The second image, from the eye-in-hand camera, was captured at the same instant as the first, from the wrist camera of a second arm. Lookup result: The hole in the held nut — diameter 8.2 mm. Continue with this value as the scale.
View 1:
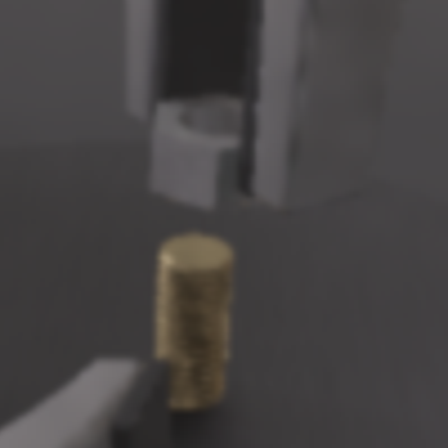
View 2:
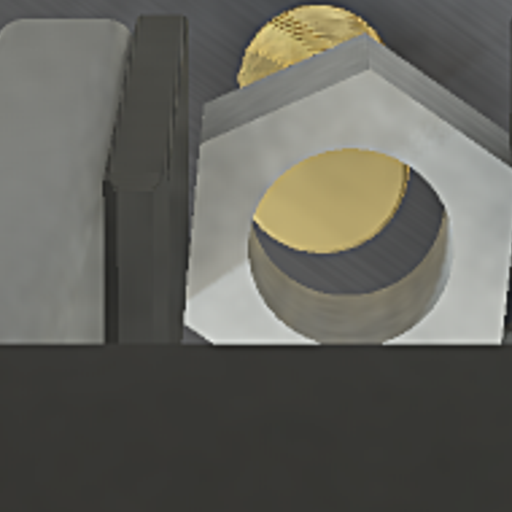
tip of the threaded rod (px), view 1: [196, 251]
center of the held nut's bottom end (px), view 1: [214, 181]
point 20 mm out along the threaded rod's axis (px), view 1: [208, 74]
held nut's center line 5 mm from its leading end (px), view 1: [217, 137]
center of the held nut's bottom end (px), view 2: [347, 201]
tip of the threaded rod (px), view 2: [322, 171]
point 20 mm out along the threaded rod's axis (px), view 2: [330, 310]
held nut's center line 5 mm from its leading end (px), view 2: [349, 235]
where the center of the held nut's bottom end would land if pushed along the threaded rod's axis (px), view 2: [342, 150]
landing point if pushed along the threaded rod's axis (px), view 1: [209, 252]

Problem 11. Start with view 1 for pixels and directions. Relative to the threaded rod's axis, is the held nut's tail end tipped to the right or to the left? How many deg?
0°

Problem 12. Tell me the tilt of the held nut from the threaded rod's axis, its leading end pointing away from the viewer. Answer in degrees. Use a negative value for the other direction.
0

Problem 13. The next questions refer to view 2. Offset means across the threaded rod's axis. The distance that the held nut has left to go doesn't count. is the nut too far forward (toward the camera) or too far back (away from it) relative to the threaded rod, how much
too far forward, 1 mm
